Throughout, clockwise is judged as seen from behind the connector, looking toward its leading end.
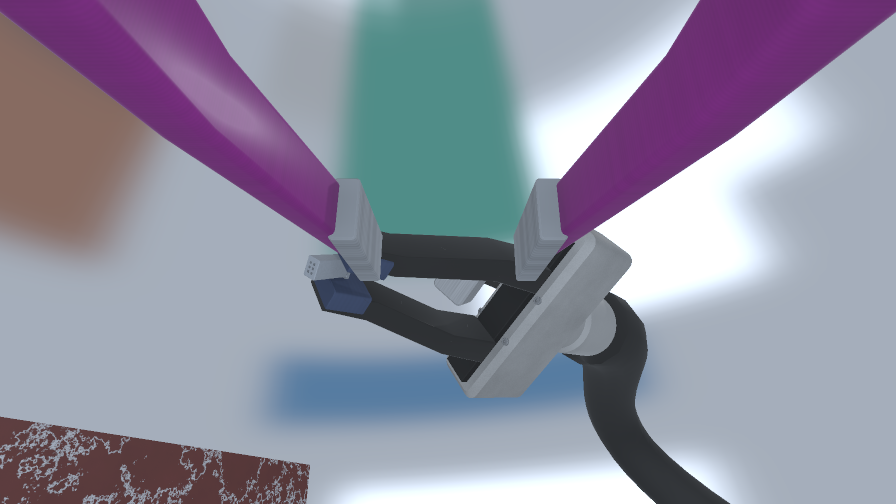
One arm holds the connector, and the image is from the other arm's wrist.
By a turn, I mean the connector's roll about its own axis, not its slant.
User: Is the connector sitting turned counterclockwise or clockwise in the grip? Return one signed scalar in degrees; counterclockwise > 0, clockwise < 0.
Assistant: -14

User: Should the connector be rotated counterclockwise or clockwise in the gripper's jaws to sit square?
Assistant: Counterclockwise
